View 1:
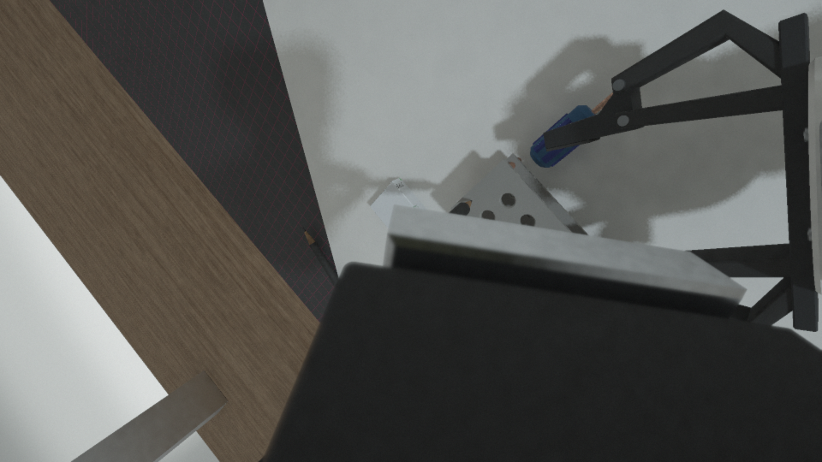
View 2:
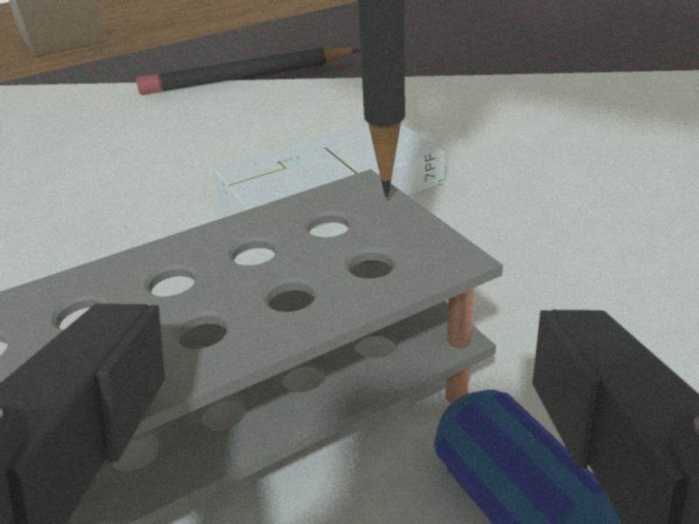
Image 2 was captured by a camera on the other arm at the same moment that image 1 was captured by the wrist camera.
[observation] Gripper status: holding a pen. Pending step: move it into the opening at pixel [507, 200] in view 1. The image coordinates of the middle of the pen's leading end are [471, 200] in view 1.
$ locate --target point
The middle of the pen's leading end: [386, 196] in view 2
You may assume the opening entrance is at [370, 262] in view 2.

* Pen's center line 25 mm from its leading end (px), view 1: [460, 211]
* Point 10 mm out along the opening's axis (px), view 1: [503, 205]
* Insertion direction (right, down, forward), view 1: [0.49, -0.34, 0.80]
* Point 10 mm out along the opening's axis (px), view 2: [368, 219]
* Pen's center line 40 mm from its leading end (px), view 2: [381, 17]
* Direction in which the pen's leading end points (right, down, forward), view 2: [0.06, 0.74, 0.67]
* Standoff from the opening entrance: 1.9 mm
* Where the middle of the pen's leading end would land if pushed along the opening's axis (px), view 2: [386, 203]
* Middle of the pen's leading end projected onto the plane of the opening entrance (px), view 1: [472, 199]
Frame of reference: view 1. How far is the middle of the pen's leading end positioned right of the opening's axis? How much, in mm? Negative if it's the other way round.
-22.4
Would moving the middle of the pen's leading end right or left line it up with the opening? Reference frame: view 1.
Right
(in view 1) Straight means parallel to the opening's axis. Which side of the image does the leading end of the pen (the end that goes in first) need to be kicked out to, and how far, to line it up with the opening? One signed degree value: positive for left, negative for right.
-6°
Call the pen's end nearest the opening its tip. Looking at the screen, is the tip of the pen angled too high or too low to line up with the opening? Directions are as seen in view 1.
Too low
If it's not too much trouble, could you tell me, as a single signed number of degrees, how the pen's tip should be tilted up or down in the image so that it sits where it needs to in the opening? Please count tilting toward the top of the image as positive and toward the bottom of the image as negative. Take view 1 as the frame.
+2°
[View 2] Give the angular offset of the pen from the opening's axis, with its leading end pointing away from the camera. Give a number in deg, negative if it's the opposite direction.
6
